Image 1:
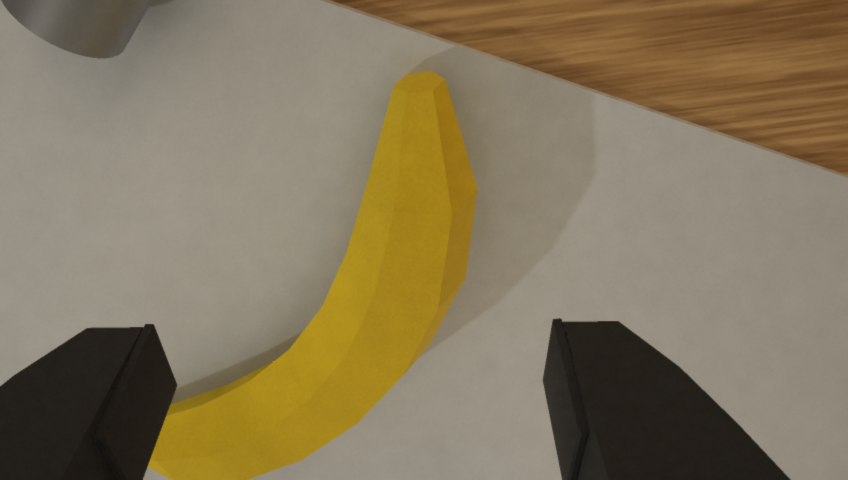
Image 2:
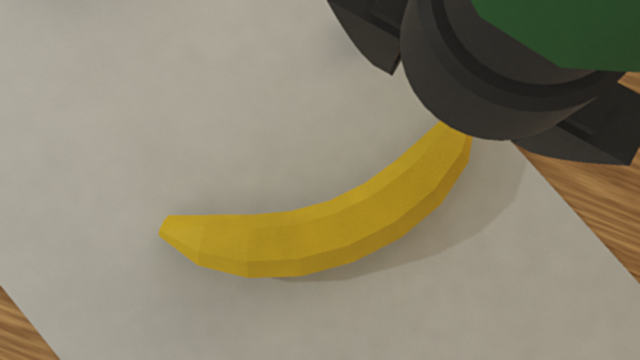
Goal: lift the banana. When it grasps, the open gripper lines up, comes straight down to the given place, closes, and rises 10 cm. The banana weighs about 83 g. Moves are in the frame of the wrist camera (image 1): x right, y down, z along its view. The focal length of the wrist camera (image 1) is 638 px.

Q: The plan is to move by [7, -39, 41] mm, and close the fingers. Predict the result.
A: It slips out of the fingers as they lift.
